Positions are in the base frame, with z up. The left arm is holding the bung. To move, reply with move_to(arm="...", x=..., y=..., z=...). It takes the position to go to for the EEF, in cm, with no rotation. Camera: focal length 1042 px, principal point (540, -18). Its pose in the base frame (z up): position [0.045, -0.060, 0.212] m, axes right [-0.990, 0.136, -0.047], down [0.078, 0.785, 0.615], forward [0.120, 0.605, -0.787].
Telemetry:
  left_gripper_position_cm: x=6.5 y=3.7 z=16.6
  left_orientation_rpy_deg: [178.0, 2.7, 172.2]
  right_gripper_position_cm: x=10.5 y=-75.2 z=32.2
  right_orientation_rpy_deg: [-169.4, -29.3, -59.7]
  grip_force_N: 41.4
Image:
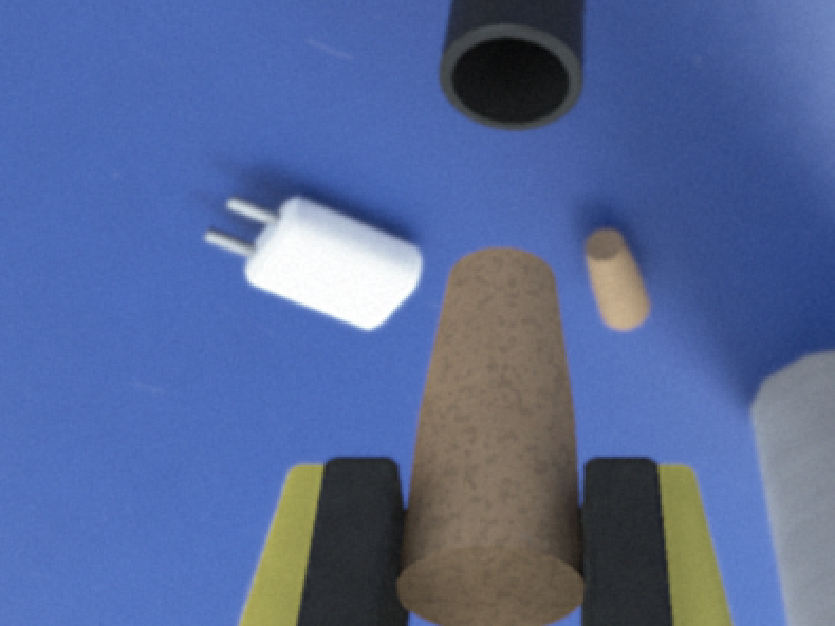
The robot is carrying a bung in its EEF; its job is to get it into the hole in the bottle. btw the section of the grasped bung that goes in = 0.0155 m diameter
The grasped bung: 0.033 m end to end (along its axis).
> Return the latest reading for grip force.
41.4 N
